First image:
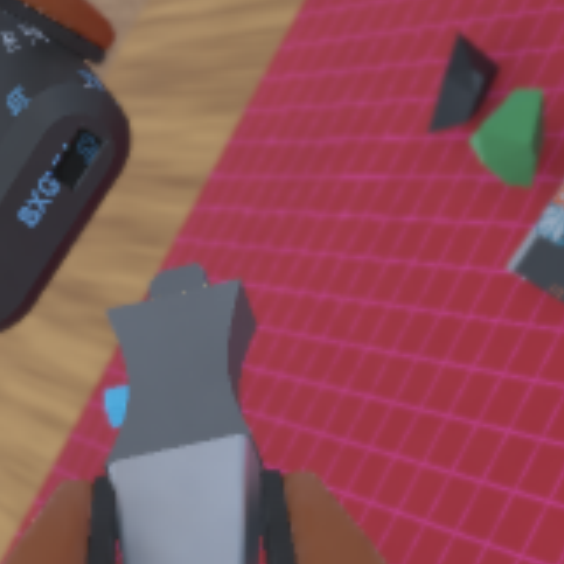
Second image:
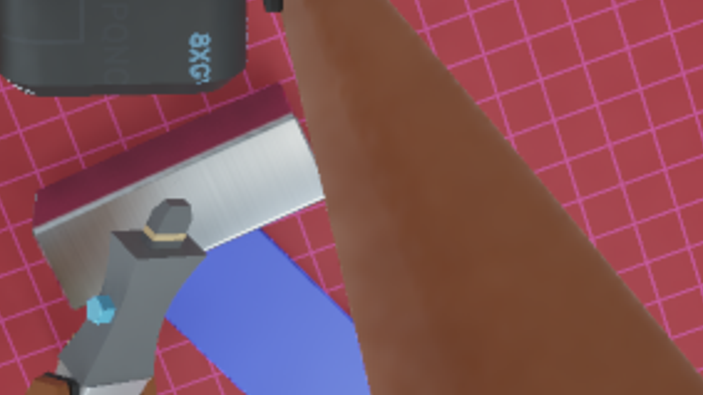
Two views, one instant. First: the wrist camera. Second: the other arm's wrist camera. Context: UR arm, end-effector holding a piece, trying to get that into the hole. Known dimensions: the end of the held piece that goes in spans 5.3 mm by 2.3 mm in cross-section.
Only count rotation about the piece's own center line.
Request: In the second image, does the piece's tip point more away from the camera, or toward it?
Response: toward
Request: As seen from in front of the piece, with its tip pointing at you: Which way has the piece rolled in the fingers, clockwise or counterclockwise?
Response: clockwise
